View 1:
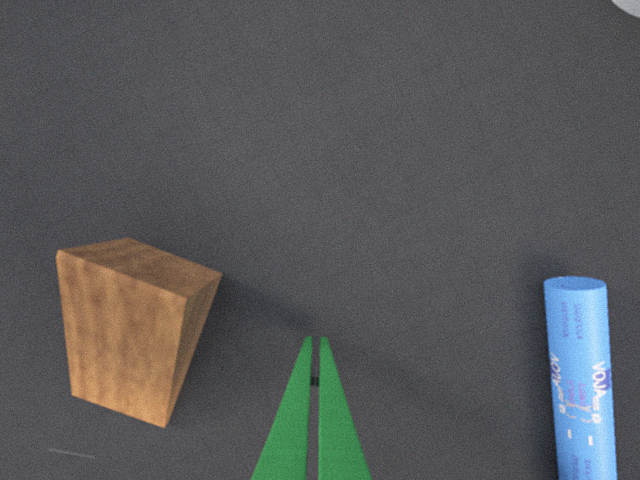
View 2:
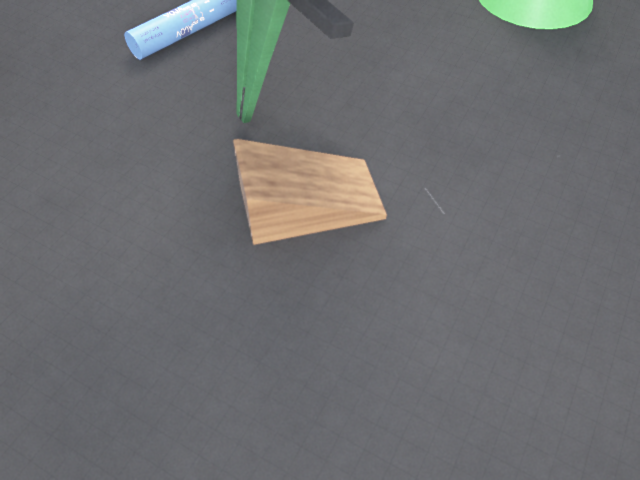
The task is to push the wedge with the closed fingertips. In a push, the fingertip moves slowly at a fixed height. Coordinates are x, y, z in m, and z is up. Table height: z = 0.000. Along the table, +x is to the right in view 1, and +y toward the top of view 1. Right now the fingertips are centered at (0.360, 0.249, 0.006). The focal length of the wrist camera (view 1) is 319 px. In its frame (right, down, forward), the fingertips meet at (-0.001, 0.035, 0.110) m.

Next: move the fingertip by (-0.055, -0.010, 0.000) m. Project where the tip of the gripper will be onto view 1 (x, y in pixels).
(157, 367)

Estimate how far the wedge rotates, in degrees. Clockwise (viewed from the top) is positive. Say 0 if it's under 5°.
24

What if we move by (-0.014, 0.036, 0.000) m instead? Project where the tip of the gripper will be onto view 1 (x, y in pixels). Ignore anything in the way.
(273, 236)

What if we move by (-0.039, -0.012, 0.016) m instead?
(184, 399)

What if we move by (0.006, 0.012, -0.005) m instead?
(333, 303)
